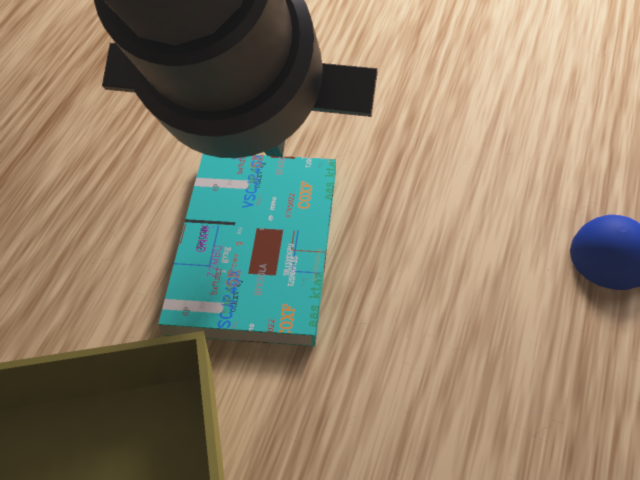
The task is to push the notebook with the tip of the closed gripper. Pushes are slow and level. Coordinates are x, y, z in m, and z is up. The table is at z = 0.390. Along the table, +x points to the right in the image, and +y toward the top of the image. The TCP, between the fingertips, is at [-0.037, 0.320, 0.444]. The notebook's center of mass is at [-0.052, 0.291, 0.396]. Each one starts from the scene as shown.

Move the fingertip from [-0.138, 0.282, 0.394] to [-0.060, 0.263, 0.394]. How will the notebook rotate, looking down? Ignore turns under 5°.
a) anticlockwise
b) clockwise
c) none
a

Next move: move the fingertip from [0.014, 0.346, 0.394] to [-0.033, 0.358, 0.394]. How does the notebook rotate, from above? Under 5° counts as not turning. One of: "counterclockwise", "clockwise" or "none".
counterclockwise

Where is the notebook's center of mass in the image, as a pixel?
[254, 241]

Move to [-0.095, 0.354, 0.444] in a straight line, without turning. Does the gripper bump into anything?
No

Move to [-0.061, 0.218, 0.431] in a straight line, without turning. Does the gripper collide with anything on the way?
No

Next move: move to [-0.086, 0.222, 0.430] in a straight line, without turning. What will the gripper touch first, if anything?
Nothing

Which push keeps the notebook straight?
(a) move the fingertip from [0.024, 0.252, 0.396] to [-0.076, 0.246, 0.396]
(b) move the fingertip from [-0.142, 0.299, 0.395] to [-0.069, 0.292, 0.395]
(b)
